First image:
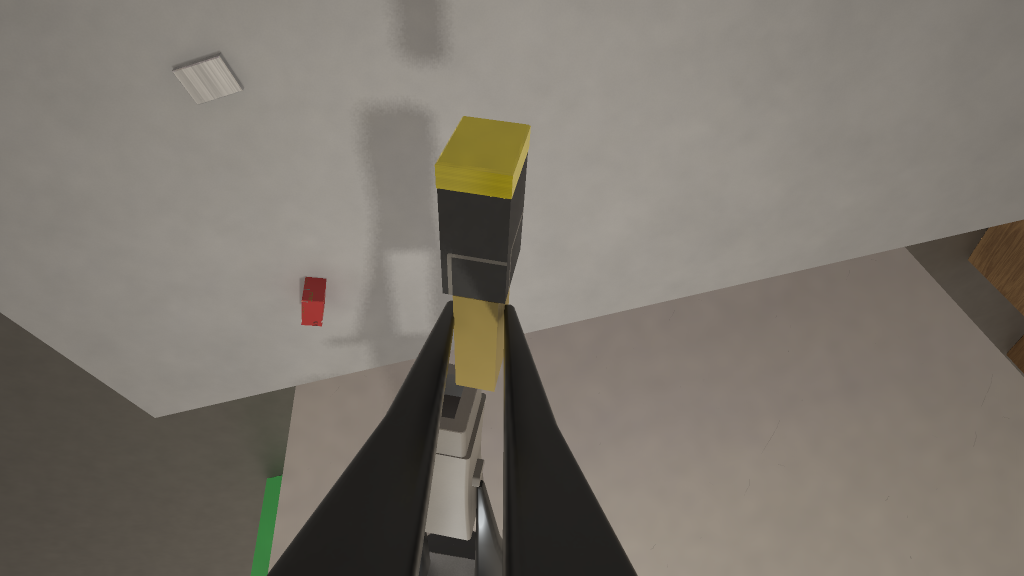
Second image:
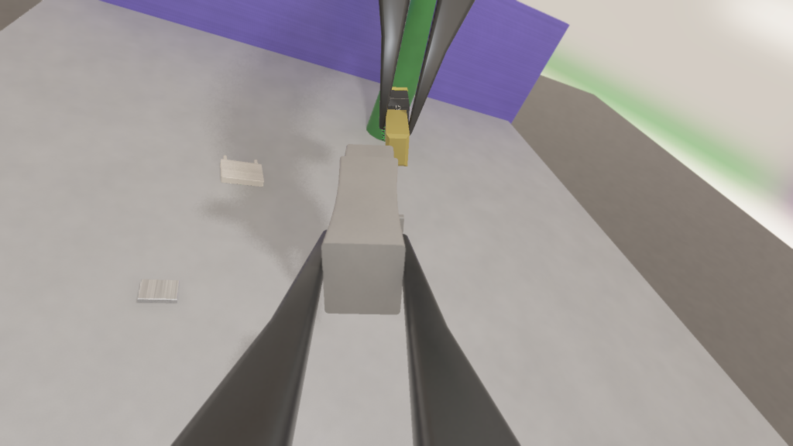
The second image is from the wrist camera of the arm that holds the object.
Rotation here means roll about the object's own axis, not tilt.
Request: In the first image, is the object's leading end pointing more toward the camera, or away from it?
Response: Toward

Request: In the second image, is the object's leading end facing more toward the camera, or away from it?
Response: Away

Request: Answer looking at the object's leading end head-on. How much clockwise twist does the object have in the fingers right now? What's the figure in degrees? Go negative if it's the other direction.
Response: 2
